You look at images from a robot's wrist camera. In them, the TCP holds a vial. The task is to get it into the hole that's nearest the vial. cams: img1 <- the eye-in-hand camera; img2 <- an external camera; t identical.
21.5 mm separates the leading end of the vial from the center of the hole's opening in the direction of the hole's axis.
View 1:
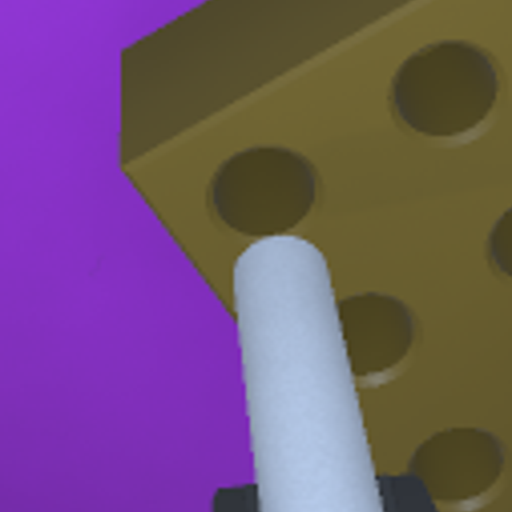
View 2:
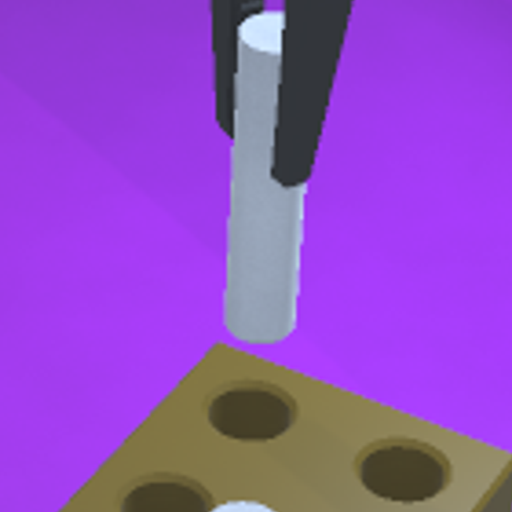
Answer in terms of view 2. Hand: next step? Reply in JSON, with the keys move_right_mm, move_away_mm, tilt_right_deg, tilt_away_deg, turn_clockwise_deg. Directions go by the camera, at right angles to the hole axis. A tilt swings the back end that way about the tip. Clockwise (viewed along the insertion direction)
{"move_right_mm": -0.7, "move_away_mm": -0.6, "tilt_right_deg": 0, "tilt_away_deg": 0, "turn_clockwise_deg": 0}
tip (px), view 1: (279, 272)
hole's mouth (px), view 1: (265, 197)
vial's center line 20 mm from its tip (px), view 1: (295, 363)
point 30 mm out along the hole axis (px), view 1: (287, 313)
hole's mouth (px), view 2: (249, 409)
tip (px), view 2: (259, 324)
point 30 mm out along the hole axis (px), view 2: (258, 292)
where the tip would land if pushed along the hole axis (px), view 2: (253, 408)
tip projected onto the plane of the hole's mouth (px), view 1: (264, 192)
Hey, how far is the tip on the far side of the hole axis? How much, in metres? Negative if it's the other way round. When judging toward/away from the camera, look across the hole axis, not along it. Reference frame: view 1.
-0.001
